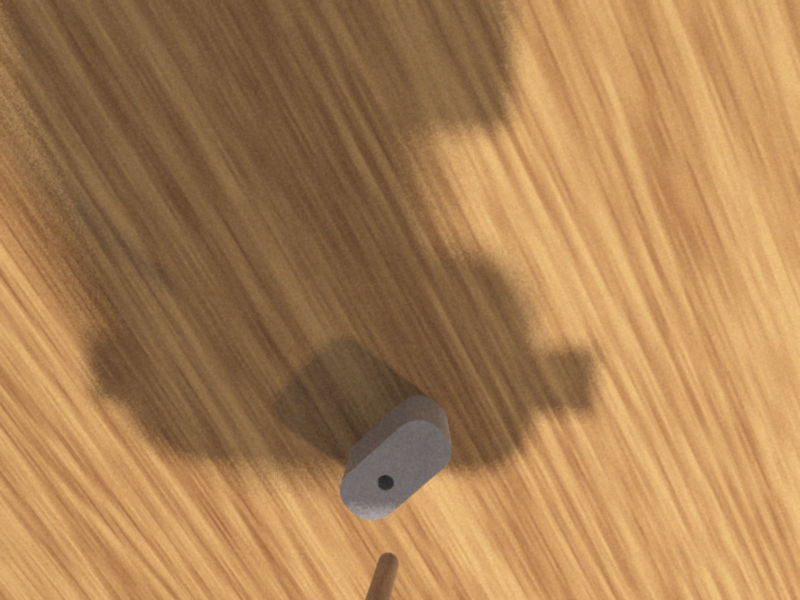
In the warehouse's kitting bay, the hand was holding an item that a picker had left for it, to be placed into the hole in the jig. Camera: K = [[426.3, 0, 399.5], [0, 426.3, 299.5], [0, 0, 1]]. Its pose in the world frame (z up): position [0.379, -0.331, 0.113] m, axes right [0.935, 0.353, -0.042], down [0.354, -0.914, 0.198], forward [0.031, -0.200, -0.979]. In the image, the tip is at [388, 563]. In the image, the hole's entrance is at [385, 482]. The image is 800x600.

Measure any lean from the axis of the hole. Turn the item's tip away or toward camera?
toward
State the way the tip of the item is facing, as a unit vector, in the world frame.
[0.18, -0.22, -0.96]
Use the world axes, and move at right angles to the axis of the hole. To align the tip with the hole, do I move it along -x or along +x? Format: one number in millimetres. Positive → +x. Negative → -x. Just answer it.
-2.2
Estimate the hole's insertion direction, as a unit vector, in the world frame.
[0.00, 0.00, -1.00]
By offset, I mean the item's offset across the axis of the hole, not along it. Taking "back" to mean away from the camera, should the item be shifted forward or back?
back
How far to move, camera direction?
0.9 mm away from the camera.
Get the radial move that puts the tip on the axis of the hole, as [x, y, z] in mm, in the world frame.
[-2.2, -1.5, 0.0]
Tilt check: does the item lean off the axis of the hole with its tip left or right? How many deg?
Right, 7°
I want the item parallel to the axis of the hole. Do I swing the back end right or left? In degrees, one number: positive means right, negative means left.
7
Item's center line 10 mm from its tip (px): [379, 593]
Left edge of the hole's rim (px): [377, 481]
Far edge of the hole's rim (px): [384, 490]
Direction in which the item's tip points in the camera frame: [0.13, 0.08, 0.99]
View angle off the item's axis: 28°
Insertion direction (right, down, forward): [0.04, -0.20, 0.98]
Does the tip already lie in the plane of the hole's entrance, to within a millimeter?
No
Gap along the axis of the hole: 26.5 mm
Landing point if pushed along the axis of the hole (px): [395, 480]
